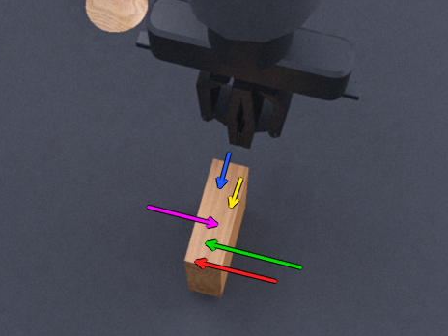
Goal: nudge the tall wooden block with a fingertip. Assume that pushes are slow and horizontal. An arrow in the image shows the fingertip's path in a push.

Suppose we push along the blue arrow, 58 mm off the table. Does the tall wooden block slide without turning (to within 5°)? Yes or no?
Yes
